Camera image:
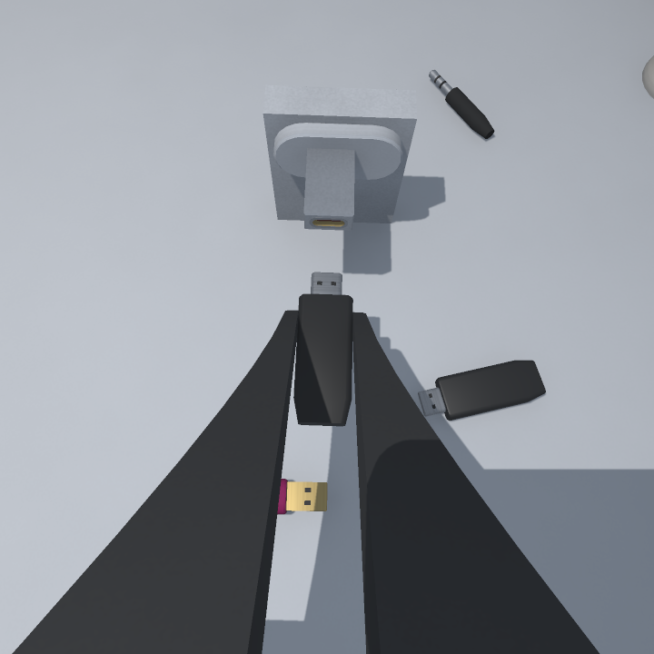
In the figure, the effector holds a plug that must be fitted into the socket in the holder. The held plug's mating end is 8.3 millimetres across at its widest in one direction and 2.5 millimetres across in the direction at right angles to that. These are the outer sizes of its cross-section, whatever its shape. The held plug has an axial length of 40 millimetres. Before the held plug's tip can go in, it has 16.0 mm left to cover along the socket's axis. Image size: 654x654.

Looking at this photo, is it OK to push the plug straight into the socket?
Yes. It's lined up and straight, so guide it straight in.
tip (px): (326, 274)
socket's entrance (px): (328, 223)
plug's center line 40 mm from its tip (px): (321, 423)
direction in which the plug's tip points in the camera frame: [0.03, -0.94, 0.35]
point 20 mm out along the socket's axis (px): (326, 287)
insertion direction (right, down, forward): [0.03, -0.93, 0.35]
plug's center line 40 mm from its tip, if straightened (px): (321, 423)
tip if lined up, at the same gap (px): (326, 274)
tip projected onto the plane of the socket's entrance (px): (328, 222)
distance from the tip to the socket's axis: 0.2 mm
